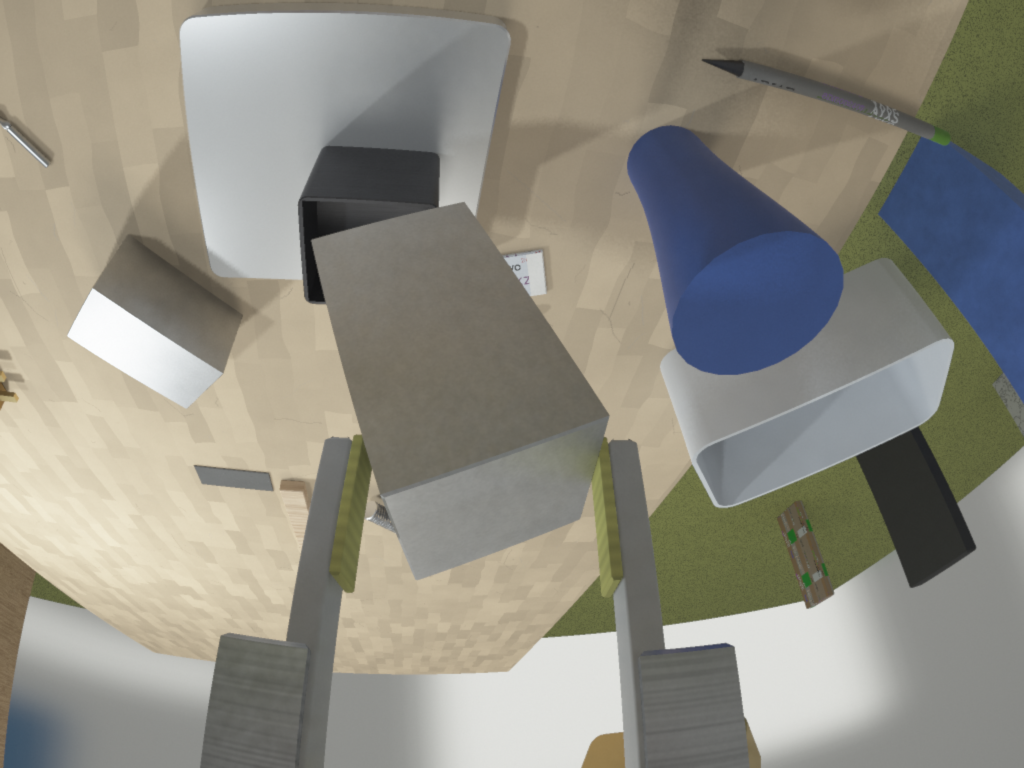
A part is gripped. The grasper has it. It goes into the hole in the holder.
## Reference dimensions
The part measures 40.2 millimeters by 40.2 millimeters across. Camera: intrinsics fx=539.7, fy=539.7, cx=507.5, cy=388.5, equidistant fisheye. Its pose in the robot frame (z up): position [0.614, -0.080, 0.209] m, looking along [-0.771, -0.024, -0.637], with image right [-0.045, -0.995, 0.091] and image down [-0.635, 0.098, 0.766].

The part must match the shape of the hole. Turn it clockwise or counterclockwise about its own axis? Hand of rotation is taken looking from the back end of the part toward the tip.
Clockwise
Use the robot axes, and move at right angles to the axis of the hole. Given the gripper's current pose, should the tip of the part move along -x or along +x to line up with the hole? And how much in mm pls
-x, 11.5 mm
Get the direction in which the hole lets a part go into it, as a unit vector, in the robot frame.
[0.00, 0.00, -1.00]
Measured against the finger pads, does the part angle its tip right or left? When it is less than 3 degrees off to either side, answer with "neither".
Left
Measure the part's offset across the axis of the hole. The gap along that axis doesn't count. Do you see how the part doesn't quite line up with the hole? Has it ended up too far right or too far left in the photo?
It's ended up too far right.
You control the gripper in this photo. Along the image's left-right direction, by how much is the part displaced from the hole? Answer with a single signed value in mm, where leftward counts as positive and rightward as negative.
-10.5 mm
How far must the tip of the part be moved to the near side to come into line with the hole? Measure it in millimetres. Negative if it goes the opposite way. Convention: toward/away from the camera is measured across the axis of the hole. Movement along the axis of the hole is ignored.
-15.5
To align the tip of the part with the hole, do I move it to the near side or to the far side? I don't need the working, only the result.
Far side
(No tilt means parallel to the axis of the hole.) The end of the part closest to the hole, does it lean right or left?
It leans left.
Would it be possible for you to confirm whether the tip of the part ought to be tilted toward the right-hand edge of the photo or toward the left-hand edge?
It ought to be tilted toward the right-hand edge.
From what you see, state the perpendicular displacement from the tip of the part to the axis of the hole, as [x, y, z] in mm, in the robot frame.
[-11.5, 14.7, 0.0]
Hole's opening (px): (366, 257)
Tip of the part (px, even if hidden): (397, 279)
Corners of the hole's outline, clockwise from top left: (301, 200), (434, 208), (423, 307), (308, 301)
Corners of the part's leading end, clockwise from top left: (313, 240), (462, 202), (467, 312), (343, 348)
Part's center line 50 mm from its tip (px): (457, 415)
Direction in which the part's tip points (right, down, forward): [-0.39, -0.72, 0.58]
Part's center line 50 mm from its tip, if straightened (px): (386, 427)
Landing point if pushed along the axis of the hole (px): (403, 222)
